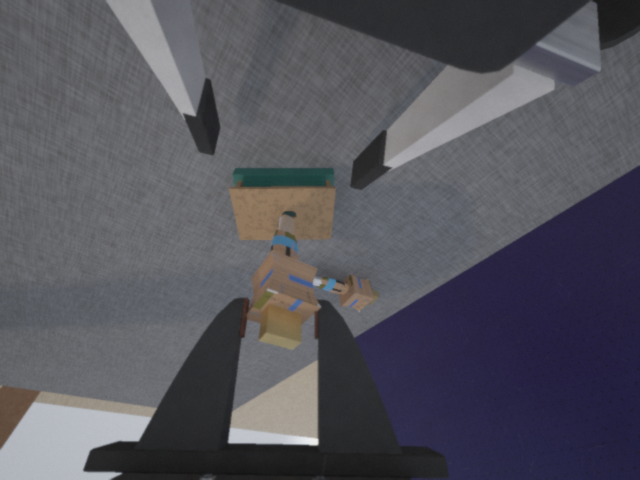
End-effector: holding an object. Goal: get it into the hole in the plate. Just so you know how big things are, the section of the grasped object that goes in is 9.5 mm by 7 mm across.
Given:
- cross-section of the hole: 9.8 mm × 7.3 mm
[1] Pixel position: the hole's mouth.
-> (289, 215)
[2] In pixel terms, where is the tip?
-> (286, 218)
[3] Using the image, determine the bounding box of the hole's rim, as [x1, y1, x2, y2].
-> [282, 211, 296, 219]
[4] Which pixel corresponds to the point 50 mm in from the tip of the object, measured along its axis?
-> (283, 274)
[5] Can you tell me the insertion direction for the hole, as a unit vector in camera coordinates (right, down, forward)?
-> [-0.03, -0.65, 0.76]
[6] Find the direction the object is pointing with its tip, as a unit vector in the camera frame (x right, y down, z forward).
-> [-0.04, -0.64, 0.77]
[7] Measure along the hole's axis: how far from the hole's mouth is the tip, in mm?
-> 8.0 mm
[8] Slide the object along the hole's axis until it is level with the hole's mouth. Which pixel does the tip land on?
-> (287, 211)
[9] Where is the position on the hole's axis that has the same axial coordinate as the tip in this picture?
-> (289, 222)
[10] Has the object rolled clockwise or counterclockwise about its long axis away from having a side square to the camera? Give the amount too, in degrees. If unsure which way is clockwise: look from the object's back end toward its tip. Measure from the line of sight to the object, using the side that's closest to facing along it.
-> clockwise, 27 degrees
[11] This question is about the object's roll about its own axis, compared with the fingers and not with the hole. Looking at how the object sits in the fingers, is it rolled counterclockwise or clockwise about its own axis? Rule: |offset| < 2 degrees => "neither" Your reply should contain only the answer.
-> clockwise
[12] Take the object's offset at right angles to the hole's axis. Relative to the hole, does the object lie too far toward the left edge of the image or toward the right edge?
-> It lies too far toward the left edge.
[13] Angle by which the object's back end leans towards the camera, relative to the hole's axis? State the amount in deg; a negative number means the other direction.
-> 1
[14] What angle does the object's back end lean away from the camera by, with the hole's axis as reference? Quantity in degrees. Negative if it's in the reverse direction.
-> -1
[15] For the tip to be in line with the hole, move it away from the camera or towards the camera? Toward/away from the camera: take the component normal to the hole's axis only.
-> away
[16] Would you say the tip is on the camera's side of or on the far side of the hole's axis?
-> camera's side
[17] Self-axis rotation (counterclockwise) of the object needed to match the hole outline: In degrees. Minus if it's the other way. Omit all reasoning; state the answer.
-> 32
